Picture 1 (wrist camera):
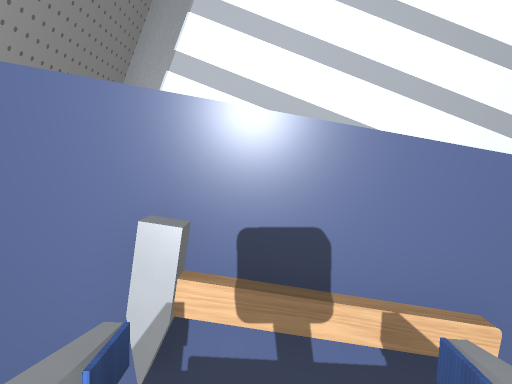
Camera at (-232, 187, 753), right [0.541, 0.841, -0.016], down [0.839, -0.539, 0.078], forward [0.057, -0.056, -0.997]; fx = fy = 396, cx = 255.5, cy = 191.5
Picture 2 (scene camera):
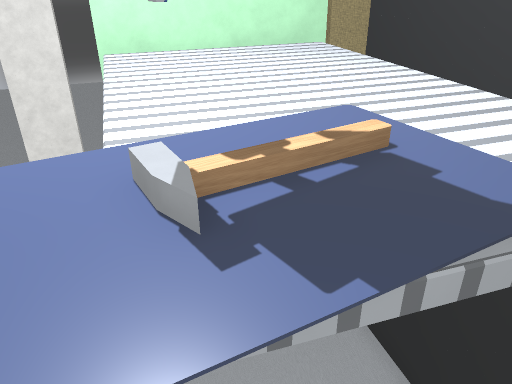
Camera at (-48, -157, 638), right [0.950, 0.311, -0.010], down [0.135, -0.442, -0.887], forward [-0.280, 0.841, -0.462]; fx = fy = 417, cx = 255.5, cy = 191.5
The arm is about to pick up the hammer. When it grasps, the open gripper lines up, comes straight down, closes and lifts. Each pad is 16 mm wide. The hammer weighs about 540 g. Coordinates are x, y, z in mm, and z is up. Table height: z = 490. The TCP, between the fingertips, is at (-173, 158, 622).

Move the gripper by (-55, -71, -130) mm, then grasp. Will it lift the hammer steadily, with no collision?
Yes.

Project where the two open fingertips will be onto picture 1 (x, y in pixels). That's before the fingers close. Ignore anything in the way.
(62, 242) and (218, 249)

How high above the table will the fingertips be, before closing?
2 mm
